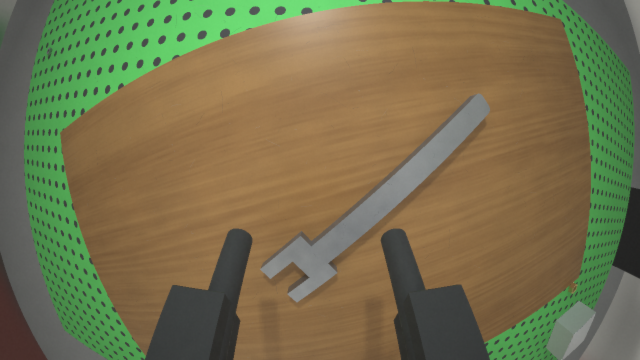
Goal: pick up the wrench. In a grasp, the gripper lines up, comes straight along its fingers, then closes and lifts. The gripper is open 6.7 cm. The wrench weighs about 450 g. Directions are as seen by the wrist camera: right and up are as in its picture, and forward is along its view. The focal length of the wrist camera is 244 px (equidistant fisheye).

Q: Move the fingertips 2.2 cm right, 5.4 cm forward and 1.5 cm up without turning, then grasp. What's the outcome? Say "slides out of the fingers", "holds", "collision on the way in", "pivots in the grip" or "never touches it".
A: collision on the way in
